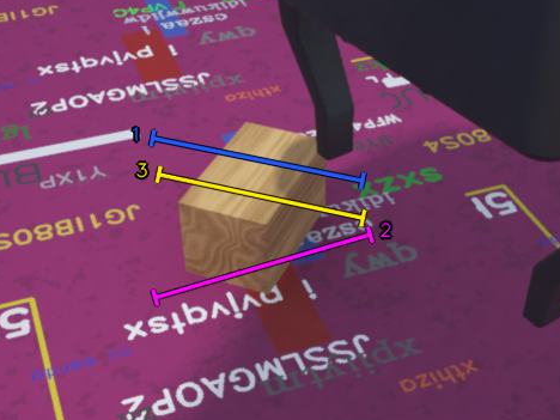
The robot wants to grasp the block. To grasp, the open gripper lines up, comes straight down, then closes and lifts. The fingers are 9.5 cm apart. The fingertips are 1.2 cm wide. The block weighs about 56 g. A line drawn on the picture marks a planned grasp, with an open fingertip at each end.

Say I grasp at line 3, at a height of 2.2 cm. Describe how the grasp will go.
It's held firmly, and lifts cleanly.
